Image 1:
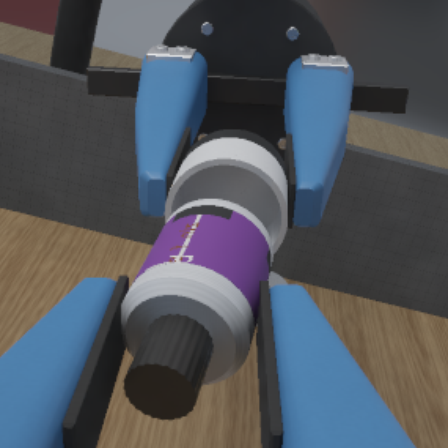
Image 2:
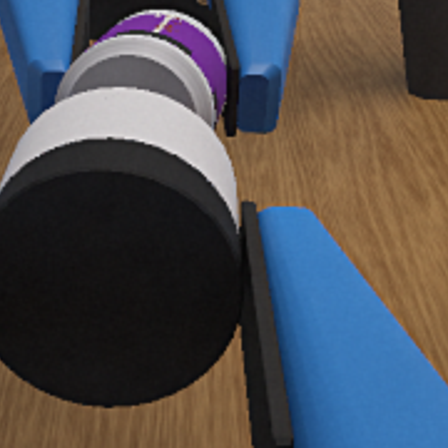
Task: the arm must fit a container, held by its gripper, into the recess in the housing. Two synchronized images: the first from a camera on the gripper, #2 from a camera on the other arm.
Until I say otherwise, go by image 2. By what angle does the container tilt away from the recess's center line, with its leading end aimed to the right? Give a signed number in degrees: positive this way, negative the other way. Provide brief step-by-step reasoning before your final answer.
Leading end at (130, 121)
30 mm back along its center line: (161, 77)
If it were straight, that would be at (141, 56)
The difference has a component of 23.3 px to the right
At about 6.06 px/mm, that's 23.3 / 6.06 = 3.8 mm
Its back end leans asin(3.8 / 30) = 7° that way, so its leading end points to the left
Final answer: -7

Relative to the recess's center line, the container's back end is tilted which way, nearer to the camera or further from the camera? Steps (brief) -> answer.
Leading end at (130, 121)
30 mm back along its center line: (161, 77)
If it were straight, that would be at (141, 56)
The difference has a component of 16.4 px further from the camera
At about 5.79 px/mm, that's 16.4 / 5.79 = 2.8 mm
Its back end leans asin(2.8 / 30) = 5° that way, so its leading end points nearer to the camera
Final answer: further

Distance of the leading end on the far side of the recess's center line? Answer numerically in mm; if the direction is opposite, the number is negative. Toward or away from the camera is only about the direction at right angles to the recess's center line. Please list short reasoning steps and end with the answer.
Image 2: leading end at (130, 121), recess at (121, 196)
Image 1: leading end at (218, 244), recess at (226, 218)
Let g be the gap along the axis, d the offset away from image 2's camera, and s the offset to the right in image 2
s ≈ -0.4 mm
In image 2 it looks 10.6 mm out along the axis: 0.42 g - 0.91 d = 10.6
In image 1 it looks 5.5 mm out along the axis: 0.4 g + 0.88 d + 0.26 s = 5.5
Solving: g = 19.7 mm, d = -2.6 mm
Final answer: -2.6
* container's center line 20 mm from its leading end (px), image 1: (195, 302)
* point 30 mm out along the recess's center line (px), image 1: (213, 280)
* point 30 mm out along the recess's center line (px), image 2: (134, 112)
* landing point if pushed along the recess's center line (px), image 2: (120, 177)
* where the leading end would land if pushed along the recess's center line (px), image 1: (226, 207)

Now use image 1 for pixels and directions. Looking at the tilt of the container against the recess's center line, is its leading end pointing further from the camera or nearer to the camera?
nearer

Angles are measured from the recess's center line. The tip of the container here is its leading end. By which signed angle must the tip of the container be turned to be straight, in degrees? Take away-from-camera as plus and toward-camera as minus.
+7°
